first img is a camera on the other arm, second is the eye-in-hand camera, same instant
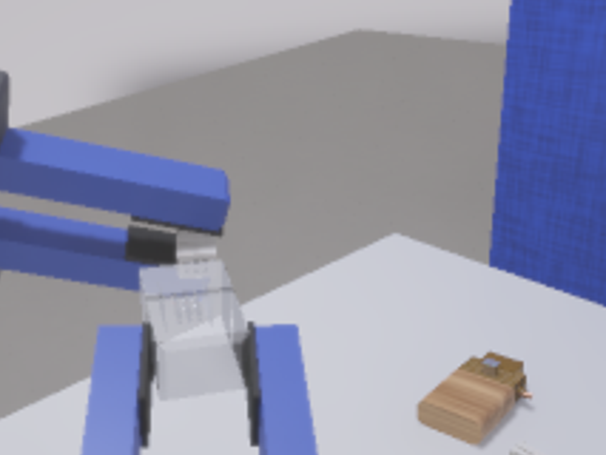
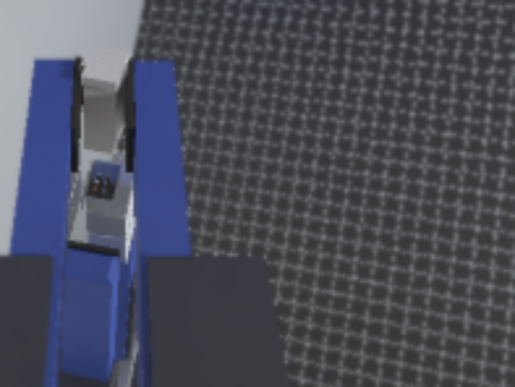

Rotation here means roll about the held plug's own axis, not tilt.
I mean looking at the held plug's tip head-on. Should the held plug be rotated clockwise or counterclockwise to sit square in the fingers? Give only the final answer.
clockwise
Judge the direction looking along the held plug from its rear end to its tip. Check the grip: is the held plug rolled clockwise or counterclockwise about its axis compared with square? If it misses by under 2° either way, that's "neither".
clockwise
